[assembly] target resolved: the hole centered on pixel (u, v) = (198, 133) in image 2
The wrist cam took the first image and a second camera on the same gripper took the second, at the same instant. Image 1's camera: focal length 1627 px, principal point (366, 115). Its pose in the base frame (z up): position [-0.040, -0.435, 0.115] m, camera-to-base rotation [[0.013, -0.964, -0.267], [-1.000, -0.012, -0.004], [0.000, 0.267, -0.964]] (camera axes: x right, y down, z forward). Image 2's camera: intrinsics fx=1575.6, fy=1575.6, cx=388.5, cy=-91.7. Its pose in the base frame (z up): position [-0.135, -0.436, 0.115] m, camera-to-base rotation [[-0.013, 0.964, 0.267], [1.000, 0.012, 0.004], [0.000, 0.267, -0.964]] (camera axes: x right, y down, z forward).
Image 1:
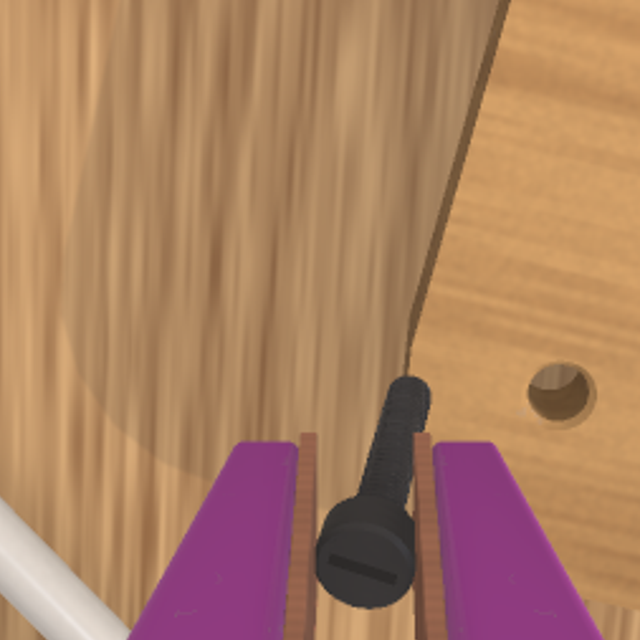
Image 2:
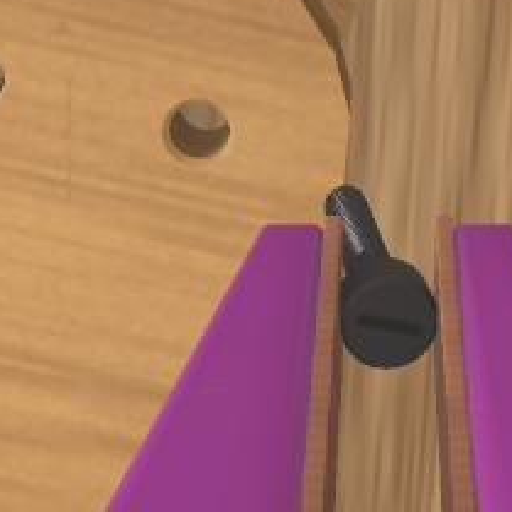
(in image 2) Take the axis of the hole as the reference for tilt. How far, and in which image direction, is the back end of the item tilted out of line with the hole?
8° to the right

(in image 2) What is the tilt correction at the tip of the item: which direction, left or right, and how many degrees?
Right, 8°

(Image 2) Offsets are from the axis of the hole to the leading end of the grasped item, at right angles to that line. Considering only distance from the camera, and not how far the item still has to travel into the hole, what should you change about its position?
Move it closer to the camera

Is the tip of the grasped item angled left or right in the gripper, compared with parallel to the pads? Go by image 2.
left

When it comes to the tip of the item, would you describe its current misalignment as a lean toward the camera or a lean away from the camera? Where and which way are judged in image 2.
Away

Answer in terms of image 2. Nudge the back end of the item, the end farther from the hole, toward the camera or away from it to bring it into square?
Away from it
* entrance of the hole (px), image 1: (559, 396)
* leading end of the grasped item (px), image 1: (410, 393)
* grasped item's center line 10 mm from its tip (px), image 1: (387, 478)
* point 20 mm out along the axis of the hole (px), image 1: (598, 545)
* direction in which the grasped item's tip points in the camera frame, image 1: [0.16, -0.35, 0.92]
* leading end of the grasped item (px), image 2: (345, 204)
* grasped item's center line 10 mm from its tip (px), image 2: (366, 262)
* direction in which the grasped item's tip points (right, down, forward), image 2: [-0.16, -0.17, 0.97]
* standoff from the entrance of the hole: 5.6 mm
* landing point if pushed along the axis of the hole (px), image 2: (347, 169)
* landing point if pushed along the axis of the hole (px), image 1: (407, 358)

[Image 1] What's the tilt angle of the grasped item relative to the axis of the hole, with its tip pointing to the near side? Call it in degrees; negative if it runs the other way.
4
